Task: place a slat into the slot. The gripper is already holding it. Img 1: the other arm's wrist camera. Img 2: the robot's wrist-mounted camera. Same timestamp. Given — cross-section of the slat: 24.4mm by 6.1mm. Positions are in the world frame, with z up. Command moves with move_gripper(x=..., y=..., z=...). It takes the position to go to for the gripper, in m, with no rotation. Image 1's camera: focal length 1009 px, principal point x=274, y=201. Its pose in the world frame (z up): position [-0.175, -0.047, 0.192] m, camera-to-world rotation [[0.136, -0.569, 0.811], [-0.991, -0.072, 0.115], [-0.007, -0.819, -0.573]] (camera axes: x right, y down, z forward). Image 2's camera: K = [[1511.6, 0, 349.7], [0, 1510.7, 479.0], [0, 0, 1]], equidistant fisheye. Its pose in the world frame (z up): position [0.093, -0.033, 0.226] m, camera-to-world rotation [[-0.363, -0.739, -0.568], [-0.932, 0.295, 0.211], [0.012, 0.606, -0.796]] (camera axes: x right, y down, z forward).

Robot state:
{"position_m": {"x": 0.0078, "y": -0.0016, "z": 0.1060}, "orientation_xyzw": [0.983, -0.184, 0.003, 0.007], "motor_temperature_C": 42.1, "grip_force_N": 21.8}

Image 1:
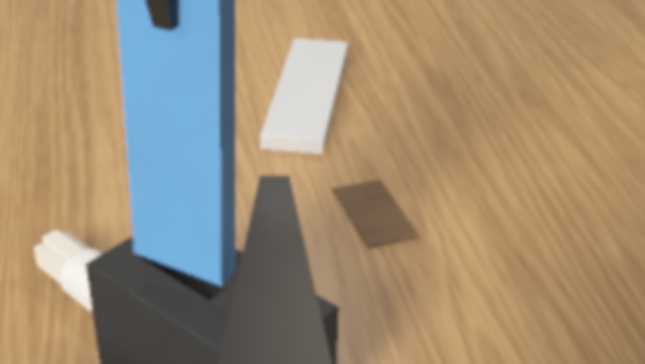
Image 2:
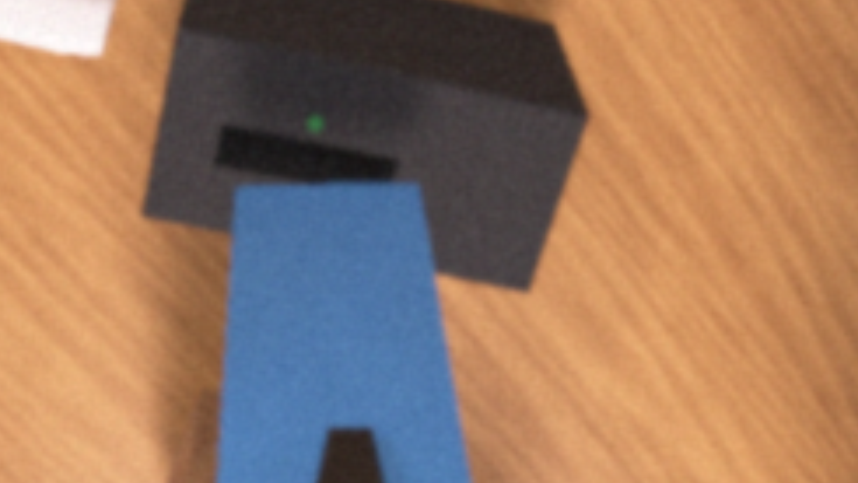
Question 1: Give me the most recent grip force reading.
21.8 N
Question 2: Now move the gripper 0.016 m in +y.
move_gripper(x=0.0078, y=0.0144, z=0.1060)
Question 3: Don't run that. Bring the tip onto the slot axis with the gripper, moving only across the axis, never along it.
move_gripper(x=0.0120, y=-0.0001, z=0.1060)
